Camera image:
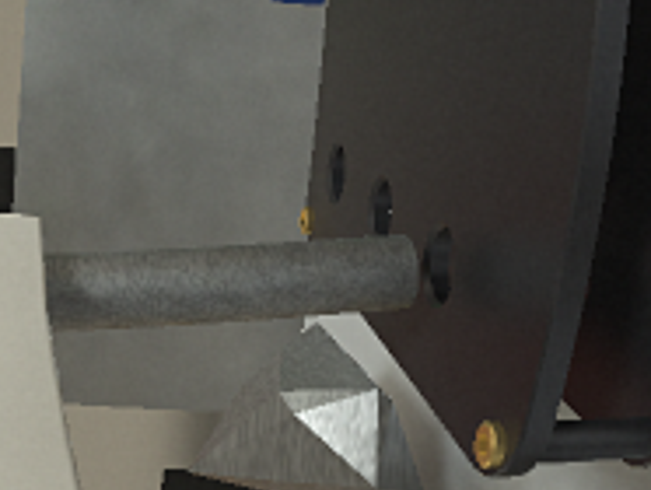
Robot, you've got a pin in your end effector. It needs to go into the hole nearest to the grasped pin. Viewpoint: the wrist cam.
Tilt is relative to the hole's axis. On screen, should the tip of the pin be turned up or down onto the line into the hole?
down
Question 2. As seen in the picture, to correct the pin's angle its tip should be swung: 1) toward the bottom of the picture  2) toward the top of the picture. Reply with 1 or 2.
1
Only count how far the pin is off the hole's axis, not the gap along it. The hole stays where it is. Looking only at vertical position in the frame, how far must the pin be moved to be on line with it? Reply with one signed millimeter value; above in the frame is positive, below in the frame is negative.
+1.0 mm
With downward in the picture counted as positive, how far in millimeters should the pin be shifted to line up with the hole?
-1.0 mm
